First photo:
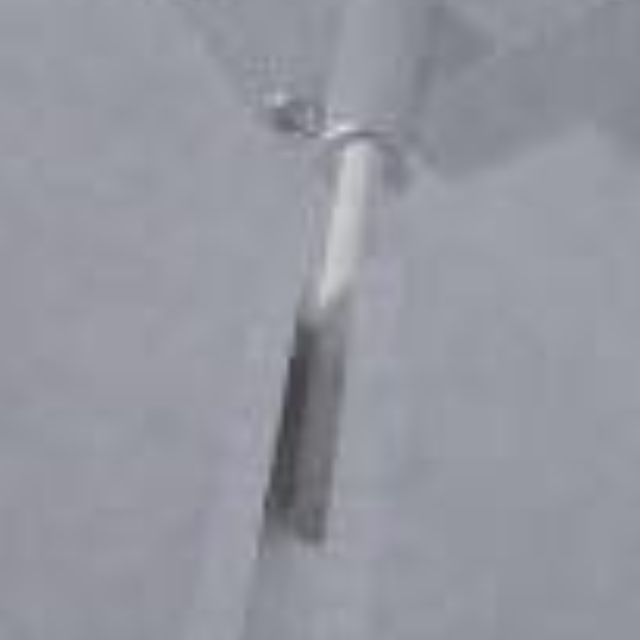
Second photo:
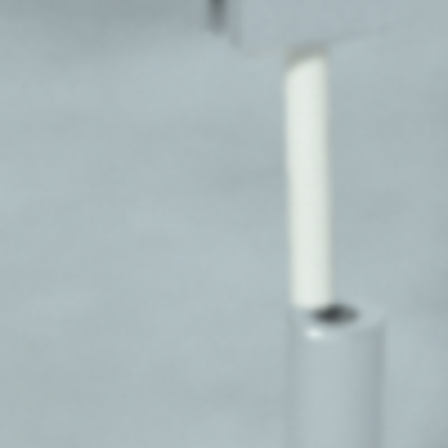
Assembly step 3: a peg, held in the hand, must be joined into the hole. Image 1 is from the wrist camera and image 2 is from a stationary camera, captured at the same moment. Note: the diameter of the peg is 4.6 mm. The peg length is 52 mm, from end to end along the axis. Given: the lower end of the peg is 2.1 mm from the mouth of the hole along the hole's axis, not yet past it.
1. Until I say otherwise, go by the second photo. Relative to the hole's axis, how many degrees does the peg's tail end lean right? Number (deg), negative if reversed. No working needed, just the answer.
-2

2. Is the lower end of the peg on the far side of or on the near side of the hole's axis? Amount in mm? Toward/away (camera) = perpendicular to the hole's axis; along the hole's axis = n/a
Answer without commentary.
near side, 1 mm
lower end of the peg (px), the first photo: (363, 158)
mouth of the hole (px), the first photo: (364, 167)
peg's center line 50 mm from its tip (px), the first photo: (317, 503)
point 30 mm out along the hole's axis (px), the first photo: (329, 355)
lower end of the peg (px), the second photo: (313, 299)
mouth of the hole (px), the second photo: (335, 314)
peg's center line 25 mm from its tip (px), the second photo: (307, 76)
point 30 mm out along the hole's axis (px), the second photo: (341, 48)
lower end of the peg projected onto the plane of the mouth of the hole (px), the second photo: (312, 317)
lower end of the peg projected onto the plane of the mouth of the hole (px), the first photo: (365, 147)
